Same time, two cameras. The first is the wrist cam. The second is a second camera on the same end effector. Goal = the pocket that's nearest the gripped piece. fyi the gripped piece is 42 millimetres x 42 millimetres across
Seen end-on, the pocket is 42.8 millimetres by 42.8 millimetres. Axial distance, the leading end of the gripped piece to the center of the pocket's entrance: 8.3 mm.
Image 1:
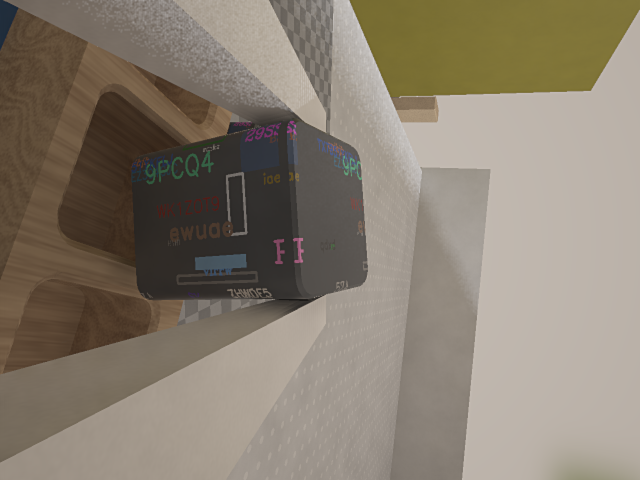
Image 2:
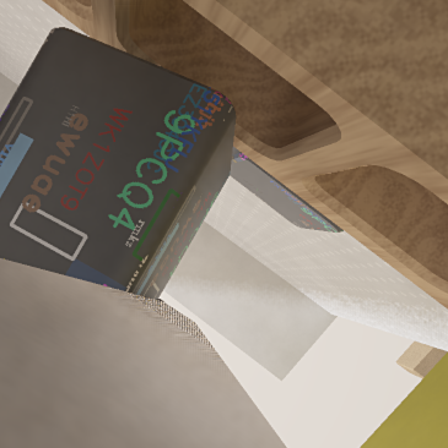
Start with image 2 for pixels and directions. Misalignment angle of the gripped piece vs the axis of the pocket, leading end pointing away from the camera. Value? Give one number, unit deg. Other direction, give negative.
+10.1
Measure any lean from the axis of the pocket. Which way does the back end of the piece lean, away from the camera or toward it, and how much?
Toward the camera, 10.1 degrees.
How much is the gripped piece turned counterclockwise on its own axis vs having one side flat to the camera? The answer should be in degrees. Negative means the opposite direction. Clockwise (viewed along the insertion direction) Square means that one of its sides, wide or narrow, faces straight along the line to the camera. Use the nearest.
+19.6
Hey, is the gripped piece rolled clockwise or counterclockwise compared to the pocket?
Counterclockwise
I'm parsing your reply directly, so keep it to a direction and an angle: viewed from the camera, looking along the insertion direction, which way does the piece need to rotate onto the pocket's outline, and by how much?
clockwise 16.7°
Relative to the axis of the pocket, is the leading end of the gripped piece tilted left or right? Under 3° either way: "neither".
Left
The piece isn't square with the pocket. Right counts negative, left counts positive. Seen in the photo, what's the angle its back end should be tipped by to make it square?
6.1°
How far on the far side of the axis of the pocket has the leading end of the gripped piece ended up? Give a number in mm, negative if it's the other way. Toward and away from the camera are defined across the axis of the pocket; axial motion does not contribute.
+15.0
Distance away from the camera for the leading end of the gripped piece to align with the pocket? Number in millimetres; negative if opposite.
-15.0
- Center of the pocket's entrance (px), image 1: [142, 187]
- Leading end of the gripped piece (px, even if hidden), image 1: [187, 228]
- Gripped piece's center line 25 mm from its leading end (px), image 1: [250, 221]
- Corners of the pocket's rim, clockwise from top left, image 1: [109, 81], [200, 156], [168, 272], [57, 233]
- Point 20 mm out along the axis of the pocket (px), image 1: [197, 190]
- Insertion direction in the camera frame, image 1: [-0.93, -0.09, 0.35]
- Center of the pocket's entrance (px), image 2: [210, 80]
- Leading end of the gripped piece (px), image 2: [150, 108]
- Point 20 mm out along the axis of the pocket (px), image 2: [148, 165]
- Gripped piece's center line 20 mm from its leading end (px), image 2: [105, 184]
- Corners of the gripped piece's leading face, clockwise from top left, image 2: [51, 20], [235, 97], [227, 176], [94, 115]
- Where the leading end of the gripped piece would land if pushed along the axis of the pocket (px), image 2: [172, 76]
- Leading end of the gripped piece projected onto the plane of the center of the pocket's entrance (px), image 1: [166, 226]
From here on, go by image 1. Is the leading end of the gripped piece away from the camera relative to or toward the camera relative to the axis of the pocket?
Away
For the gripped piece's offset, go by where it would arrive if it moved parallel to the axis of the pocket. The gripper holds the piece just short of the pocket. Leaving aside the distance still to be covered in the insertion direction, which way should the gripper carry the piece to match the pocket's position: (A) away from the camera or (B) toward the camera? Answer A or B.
B
